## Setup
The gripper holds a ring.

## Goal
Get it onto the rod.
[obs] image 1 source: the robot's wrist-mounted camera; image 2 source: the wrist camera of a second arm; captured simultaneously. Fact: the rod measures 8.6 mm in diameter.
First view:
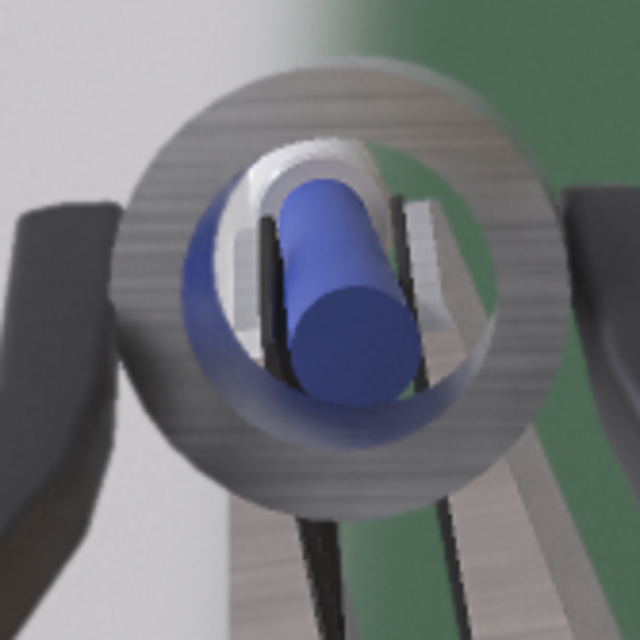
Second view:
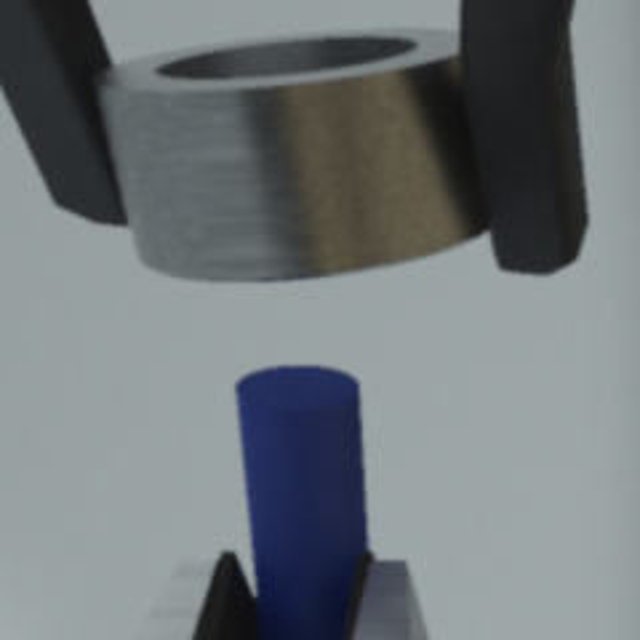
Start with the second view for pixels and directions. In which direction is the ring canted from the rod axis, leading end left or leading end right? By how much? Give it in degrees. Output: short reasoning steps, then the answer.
Leading end at (323, 234)
10 mm back along its center line: (294, 87)
If it were straight, that would be at (313, 88)
The difference has a component of 19.0 px left
At about 15.0 px/mm, that's 19.0 / 15.0 = 1.3 mm
Its tail end leans asin(1.3 / 10) = 7° that way, so its leading end points right
Final answer: Right, 7 deg
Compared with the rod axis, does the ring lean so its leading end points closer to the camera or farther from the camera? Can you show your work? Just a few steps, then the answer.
If it were straight, the ring would be seen about 74° from end-on
It's seen about 78° from end-on
Its tail end leans 78 - 74 = 4° farther from the camera, so its leading end points closer to the camera
Final answer: Closer
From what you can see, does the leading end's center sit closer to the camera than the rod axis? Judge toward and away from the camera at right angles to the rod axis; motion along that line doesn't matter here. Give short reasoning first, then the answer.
Leading end at (323, 234), rod at (298, 386)
Gap along the axis ≈ 8.9 mm
Pushed straight on, it lands at (331, 352)
Its miss has a component of 33.0 px farther from the camera
Scale that way ≈ 4.9 px/mm
Offset = 33.0 / 4.9 = 6.7 mm
Final answer: No
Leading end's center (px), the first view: (357, 263)
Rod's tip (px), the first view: (356, 350)
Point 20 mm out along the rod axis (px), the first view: (374, 419)
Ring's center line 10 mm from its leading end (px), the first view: (341, 289)
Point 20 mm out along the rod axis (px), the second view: (274, 92)
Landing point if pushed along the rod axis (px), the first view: (350, 242)
